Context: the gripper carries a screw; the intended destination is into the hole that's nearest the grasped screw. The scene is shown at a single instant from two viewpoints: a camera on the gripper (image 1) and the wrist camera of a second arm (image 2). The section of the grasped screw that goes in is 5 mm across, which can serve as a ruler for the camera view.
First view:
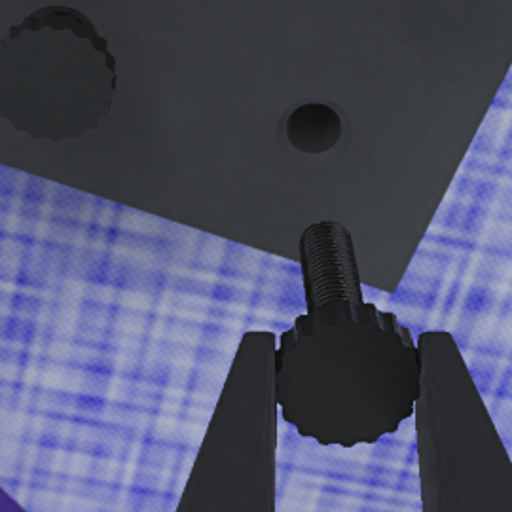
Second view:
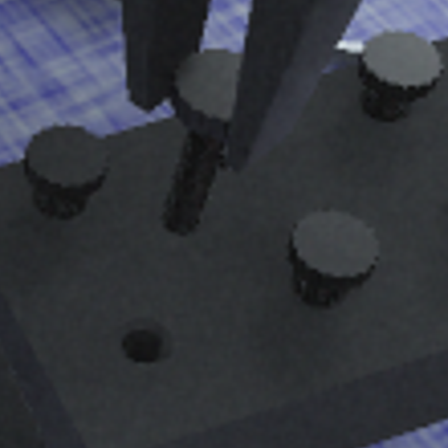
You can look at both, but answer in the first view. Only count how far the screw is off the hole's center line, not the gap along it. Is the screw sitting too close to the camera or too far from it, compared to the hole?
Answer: Too close
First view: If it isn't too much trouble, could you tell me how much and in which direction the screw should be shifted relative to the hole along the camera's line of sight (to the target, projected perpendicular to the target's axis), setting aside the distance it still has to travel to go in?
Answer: 1 mm away from the camera
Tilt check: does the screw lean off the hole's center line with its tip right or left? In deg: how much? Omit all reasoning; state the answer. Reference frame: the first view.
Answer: Left, 2 deg
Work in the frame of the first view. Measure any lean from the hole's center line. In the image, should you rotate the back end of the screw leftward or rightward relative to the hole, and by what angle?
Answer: Leftward, 2°
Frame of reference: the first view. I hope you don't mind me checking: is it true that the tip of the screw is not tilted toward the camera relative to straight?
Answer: Yes
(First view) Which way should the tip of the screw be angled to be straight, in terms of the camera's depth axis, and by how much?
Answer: Toward the camera, 3°
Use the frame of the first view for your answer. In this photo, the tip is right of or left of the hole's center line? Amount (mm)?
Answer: 0 mm
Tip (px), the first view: (325, 243)
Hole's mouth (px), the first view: (314, 133)
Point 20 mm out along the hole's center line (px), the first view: (324, 229)
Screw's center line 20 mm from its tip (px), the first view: (343, 355)
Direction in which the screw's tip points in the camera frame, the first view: [-0.07, -0.52, 0.85]
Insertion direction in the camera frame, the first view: [-0.04, -0.56, 0.83]
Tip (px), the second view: (179, 222)
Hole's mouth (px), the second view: (144, 341)
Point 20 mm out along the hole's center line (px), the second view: (168, 251)
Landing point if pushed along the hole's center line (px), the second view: (149, 335)
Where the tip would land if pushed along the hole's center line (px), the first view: (312, 122)
